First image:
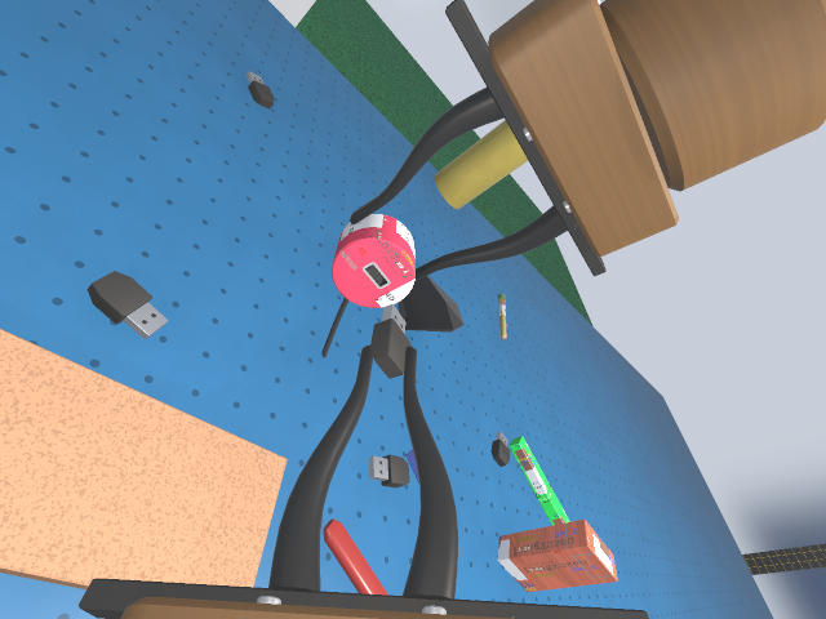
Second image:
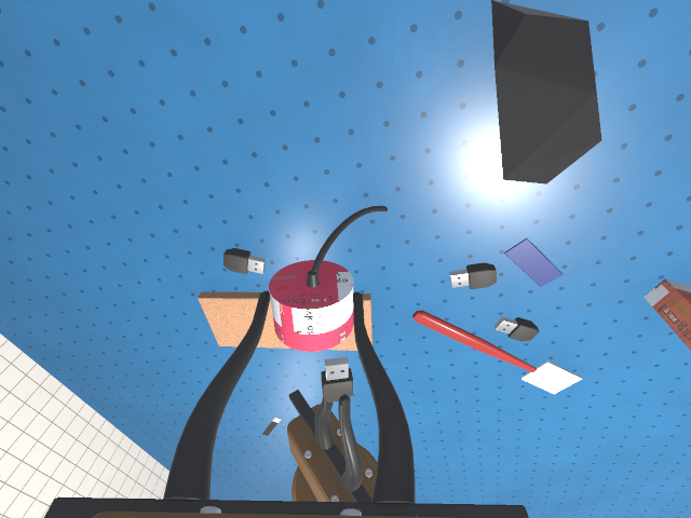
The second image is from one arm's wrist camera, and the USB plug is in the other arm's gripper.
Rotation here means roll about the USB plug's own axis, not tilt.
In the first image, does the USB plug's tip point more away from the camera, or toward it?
away
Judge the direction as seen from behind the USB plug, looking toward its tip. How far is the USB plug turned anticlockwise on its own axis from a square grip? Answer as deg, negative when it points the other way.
26
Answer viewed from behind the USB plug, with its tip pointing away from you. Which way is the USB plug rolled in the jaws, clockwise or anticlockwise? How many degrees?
anticlockwise, 26 degrees
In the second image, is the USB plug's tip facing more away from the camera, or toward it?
toward
